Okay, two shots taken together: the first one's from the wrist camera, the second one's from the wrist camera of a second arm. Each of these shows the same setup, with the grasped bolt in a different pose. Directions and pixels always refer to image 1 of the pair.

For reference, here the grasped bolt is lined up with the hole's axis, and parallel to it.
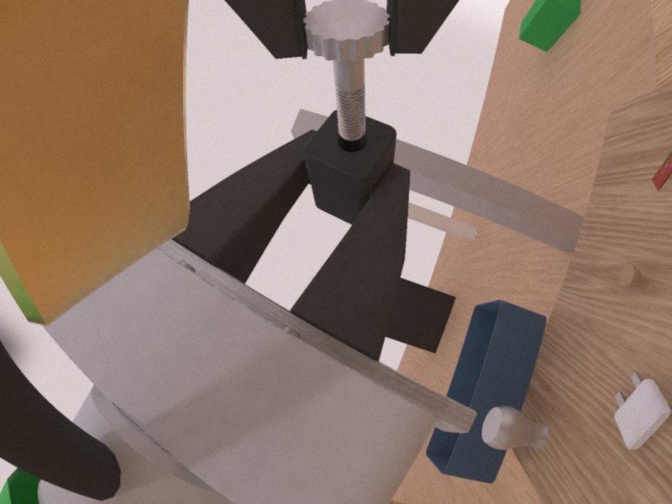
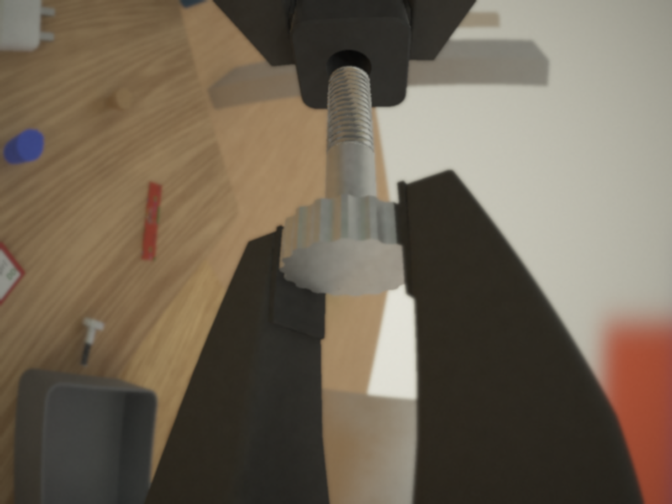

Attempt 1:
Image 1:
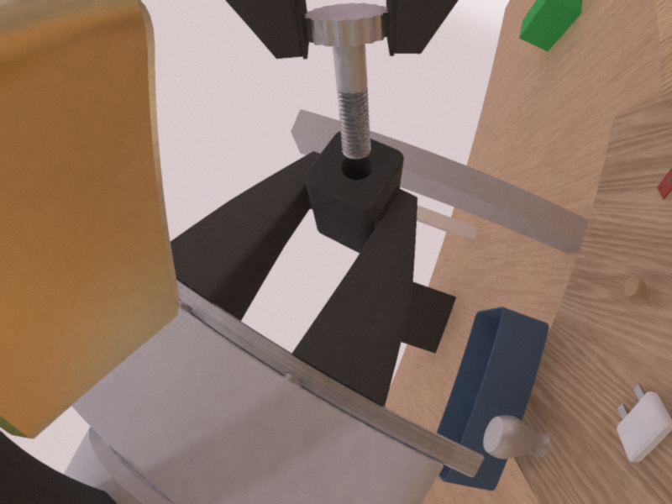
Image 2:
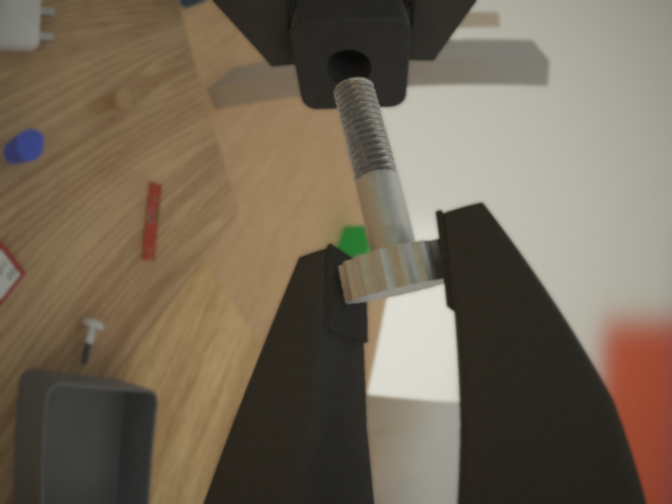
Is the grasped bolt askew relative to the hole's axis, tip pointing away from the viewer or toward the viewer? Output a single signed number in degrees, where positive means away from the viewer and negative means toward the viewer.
-18
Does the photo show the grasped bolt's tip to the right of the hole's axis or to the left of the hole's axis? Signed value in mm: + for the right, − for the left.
0.0
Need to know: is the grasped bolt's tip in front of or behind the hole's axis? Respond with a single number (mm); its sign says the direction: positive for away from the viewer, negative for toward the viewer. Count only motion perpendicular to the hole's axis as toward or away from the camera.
1.5

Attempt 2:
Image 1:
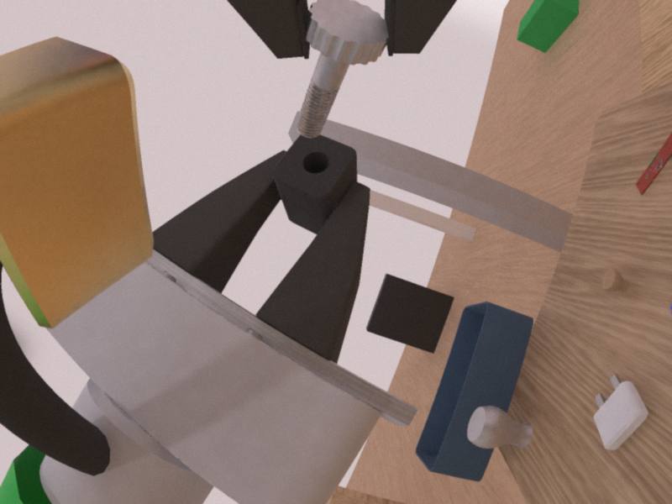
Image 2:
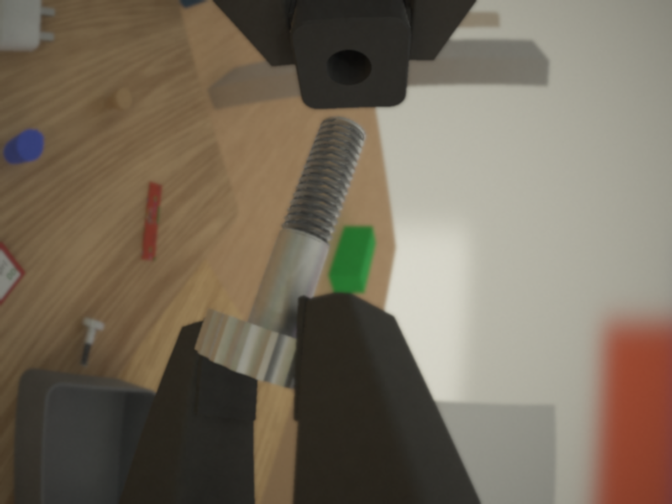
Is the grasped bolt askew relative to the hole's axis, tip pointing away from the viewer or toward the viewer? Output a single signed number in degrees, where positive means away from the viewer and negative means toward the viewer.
4
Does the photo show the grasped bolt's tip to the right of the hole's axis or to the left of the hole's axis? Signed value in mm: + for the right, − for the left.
-0.4
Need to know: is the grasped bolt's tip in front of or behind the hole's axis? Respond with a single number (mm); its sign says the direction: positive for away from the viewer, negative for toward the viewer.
-1.9

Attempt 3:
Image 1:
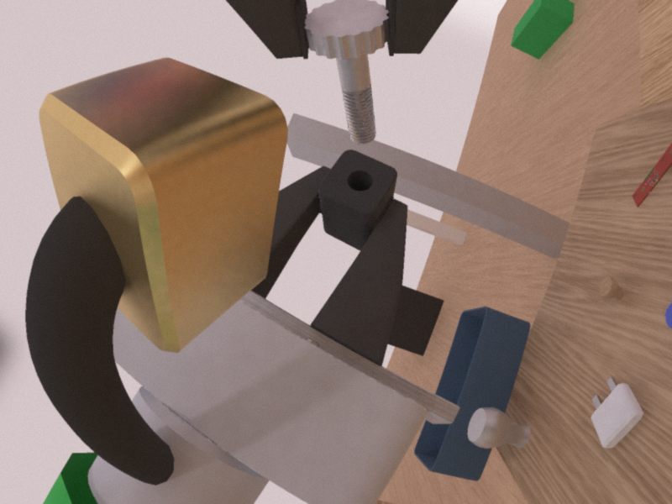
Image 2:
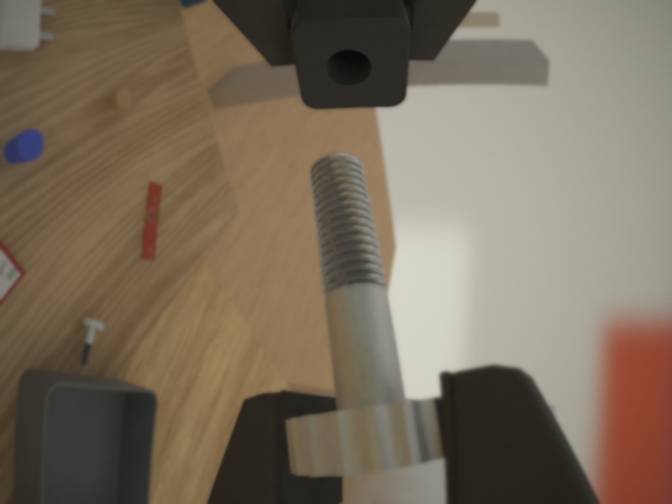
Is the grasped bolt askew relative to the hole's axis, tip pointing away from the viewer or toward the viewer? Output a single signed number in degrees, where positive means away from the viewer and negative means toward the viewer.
-3
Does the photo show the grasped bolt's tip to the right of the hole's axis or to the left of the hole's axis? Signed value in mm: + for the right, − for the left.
0.3
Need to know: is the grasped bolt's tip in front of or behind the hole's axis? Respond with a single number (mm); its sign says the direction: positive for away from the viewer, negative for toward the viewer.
-3.7

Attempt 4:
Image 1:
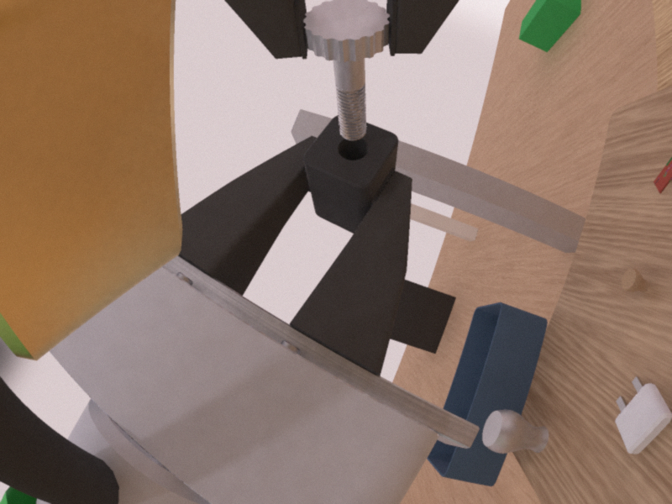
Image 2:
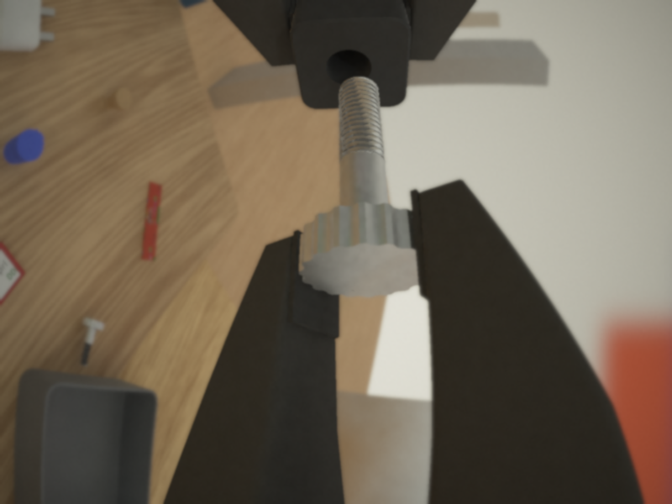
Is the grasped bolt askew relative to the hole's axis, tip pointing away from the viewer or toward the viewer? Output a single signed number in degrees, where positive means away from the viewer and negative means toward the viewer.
0
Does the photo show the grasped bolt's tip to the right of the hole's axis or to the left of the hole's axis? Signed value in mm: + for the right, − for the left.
0.2
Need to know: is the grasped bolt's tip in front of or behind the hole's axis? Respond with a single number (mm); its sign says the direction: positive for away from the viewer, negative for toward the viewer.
3.7
